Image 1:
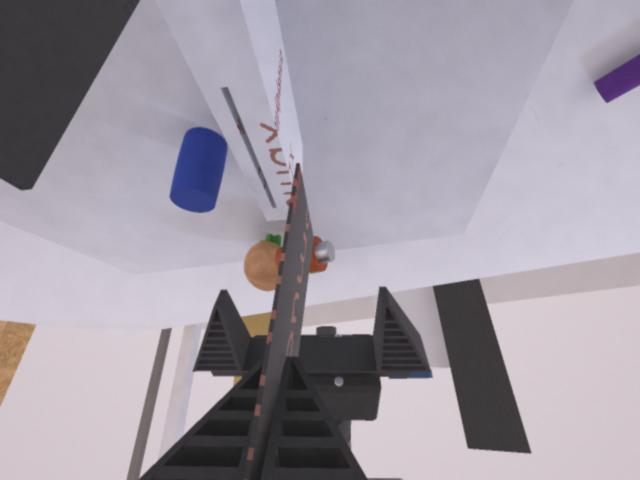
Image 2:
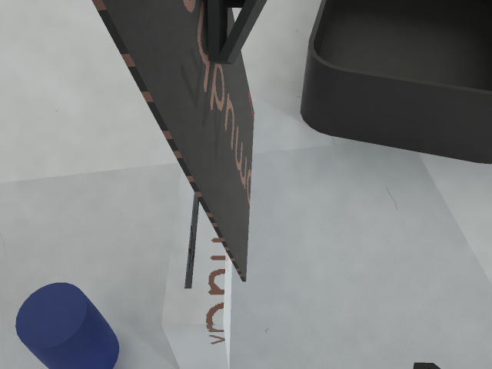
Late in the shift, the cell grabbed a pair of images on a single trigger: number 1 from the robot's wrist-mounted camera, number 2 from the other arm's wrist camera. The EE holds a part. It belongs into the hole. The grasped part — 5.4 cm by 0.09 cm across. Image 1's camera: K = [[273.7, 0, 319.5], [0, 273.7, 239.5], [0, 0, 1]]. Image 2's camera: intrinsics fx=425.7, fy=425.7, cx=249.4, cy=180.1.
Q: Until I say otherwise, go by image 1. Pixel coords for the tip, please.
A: (307, 210)
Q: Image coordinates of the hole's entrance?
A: (256, 163)
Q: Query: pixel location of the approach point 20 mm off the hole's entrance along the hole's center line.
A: (250, 212)
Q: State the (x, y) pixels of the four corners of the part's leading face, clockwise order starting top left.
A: (296, 165), (300, 165), (313, 235), (311, 235)
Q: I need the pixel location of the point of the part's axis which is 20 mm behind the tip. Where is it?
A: (299, 269)
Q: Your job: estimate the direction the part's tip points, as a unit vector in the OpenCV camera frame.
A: [0.12, -0.95, 0.30]
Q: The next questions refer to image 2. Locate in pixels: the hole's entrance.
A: (195, 208)
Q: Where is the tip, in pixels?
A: (249, 188)
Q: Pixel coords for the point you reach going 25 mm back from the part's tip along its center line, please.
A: (233, 135)
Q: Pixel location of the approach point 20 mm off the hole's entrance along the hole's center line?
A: (188, 167)
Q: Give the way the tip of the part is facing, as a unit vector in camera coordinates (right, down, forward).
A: [0.15, 0.50, 0.85]
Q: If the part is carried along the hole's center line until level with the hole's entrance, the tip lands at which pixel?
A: (249, 221)
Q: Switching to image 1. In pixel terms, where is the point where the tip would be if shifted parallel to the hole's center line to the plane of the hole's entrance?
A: (307, 169)
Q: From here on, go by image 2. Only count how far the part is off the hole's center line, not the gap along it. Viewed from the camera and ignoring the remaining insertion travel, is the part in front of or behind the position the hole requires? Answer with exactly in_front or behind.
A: in_front
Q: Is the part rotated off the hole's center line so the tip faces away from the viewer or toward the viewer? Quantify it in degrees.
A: 8 degrees away
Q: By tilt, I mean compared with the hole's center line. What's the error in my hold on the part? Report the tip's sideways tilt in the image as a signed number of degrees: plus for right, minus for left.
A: 10°
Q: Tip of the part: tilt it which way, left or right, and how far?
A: 10° to the left
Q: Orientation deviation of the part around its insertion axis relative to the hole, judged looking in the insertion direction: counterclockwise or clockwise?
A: clockwise
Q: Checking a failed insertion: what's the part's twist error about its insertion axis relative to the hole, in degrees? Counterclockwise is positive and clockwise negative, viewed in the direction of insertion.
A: -3°
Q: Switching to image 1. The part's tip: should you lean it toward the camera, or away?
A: away
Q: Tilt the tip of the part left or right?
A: Left
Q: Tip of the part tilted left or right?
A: Right
